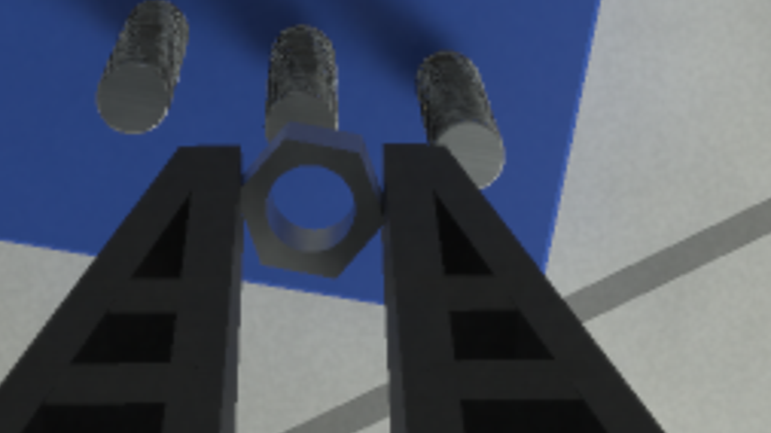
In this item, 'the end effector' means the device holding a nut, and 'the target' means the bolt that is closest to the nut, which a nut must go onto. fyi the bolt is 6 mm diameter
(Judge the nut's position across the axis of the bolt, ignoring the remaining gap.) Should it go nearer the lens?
Yes

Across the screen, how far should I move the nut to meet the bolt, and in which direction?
1 mm to the left

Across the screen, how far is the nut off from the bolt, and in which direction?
1 mm to the right
